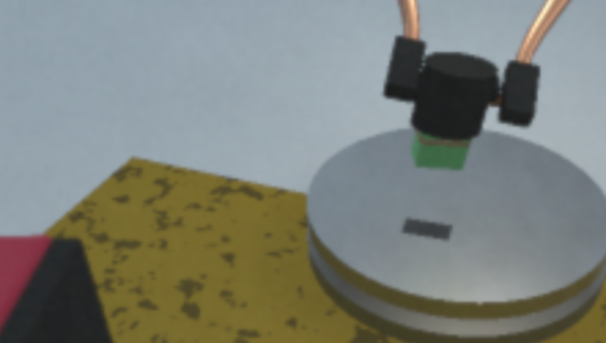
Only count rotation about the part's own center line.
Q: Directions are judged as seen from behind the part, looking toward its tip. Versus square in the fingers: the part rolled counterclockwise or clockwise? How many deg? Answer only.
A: Counterclockwise, 17°
